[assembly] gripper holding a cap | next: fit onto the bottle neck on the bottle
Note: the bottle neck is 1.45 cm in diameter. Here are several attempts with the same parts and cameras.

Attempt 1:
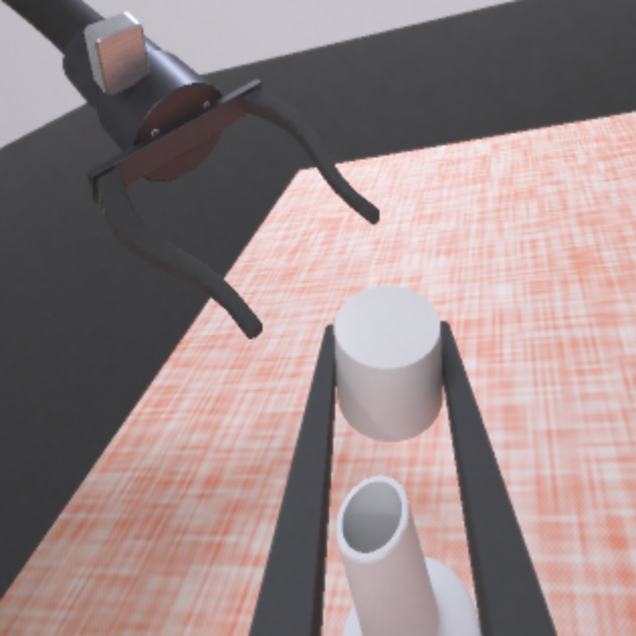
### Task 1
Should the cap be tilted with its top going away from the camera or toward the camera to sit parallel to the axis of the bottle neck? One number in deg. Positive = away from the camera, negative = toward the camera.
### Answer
5
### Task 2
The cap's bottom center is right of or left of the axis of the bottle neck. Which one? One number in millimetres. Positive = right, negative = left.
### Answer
9.4
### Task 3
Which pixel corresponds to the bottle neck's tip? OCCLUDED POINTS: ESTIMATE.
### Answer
(371, 515)

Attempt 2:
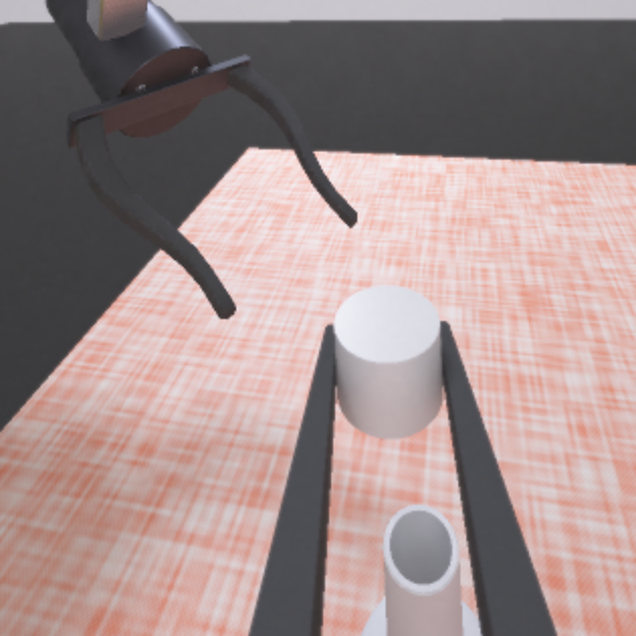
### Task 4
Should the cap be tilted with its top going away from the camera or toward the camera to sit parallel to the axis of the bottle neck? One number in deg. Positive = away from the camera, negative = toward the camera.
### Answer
-2
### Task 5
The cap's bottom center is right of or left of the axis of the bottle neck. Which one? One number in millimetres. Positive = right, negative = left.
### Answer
-4.5
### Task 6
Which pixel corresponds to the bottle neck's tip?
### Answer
(420, 545)

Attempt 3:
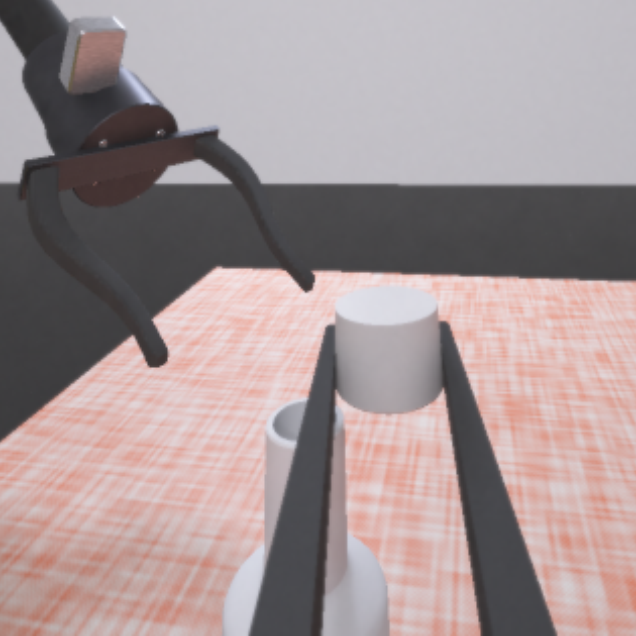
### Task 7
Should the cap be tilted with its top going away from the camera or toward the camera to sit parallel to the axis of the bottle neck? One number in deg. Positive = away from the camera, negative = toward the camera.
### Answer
-2
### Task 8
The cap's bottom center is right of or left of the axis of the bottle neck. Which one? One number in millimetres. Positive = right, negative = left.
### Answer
16.0
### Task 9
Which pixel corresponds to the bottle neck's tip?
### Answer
(305, 420)

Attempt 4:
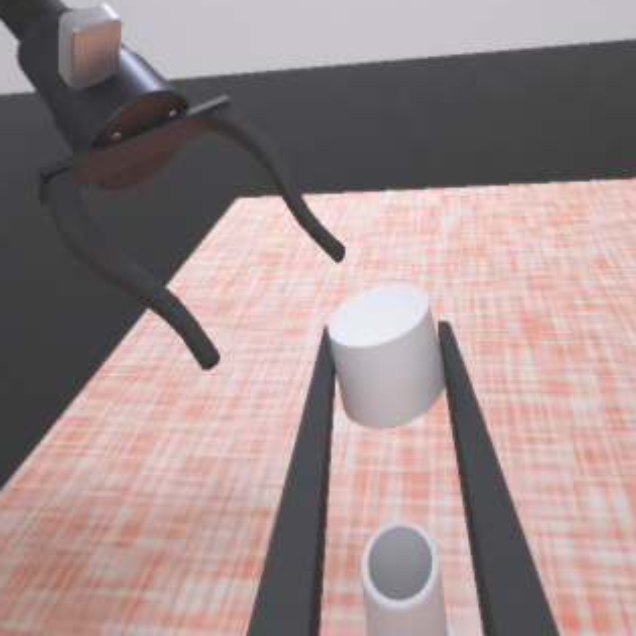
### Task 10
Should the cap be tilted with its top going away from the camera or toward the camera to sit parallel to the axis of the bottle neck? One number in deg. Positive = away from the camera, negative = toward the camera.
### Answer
-7
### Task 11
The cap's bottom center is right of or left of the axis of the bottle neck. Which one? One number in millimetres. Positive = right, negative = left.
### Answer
2.7
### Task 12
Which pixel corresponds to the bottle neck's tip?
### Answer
(399, 561)

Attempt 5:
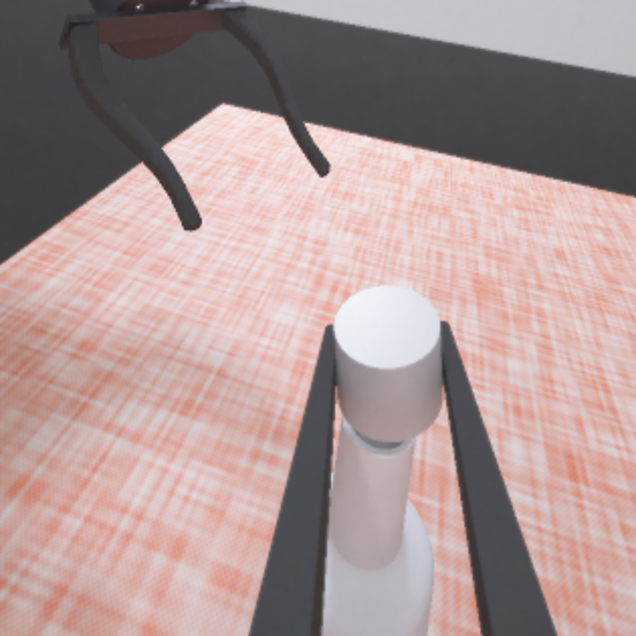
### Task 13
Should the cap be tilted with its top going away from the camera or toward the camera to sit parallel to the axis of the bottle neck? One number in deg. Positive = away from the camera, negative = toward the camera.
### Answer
3
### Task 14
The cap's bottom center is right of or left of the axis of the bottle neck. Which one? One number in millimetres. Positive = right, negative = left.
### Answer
1.3
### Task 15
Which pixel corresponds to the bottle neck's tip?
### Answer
(379, 418)

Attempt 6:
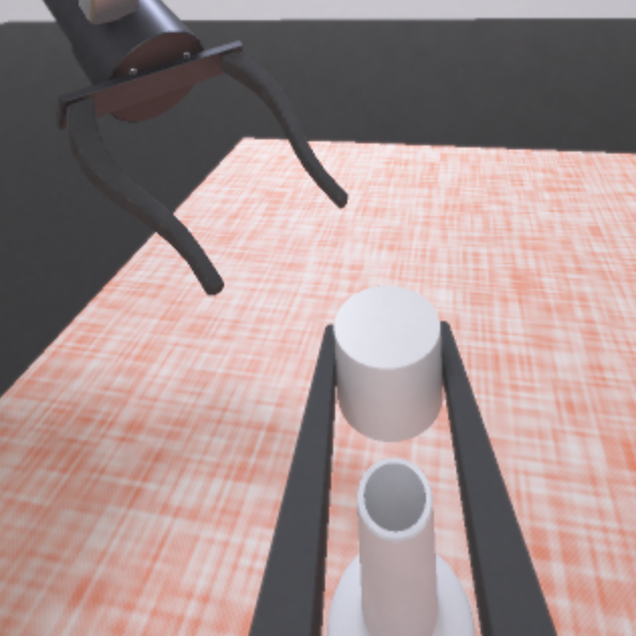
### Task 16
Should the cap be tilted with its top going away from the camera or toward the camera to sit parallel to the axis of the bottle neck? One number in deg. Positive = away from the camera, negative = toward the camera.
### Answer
0
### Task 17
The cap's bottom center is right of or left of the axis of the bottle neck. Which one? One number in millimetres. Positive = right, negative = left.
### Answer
0.0
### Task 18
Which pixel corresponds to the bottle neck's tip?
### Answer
(394, 495)

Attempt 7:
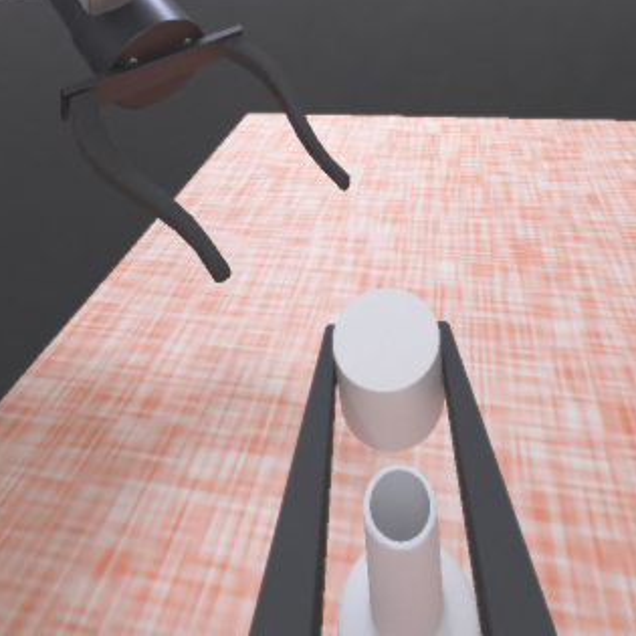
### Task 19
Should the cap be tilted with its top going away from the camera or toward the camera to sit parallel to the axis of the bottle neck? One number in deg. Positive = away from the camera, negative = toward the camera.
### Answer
6
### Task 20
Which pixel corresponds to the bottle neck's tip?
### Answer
(399, 503)

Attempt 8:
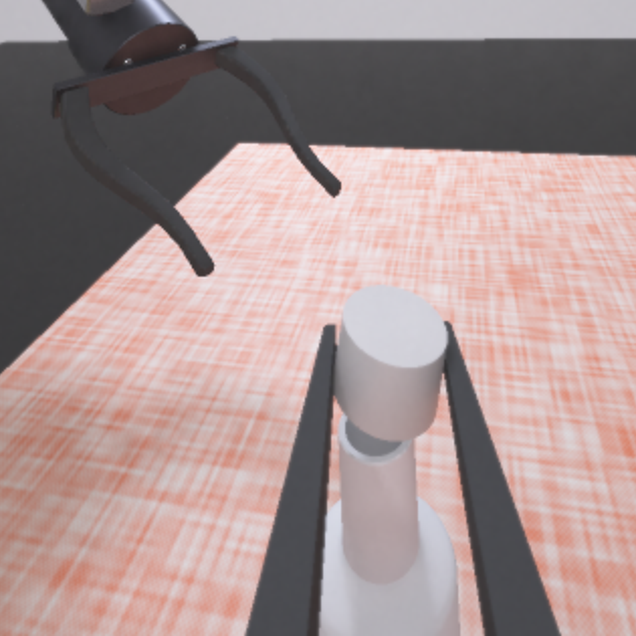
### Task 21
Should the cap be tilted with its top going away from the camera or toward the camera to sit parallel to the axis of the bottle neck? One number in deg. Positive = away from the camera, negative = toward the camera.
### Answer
1
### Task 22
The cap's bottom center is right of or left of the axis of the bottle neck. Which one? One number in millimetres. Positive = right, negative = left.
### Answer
2.0
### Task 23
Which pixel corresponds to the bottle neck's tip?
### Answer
(375, 425)
